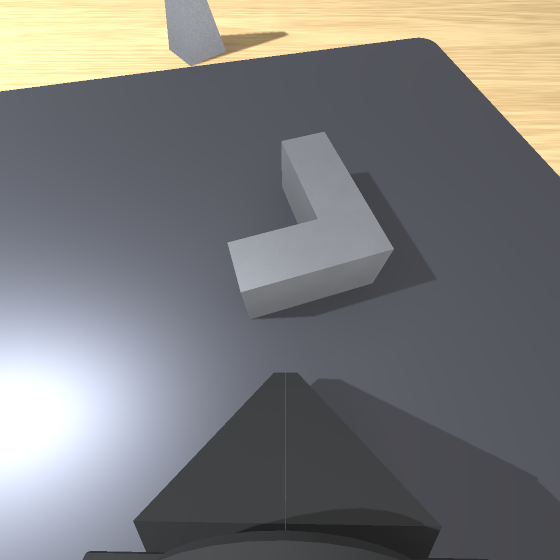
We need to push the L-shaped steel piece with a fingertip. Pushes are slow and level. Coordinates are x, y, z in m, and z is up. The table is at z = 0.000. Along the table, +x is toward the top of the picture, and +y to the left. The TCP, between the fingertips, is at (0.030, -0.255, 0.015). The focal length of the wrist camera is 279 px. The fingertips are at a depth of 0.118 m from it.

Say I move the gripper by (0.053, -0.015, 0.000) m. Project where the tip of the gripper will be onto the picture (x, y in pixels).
(315, 271)

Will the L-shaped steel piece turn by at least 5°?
No.
